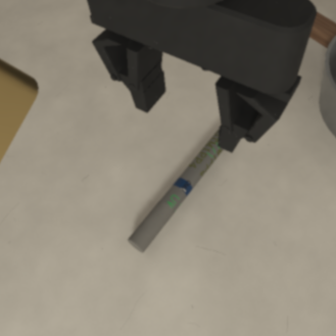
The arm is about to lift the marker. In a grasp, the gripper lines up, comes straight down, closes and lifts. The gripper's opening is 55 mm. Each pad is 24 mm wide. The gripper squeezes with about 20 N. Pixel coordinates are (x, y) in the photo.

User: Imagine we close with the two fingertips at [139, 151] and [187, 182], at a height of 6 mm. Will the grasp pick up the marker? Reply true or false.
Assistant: false
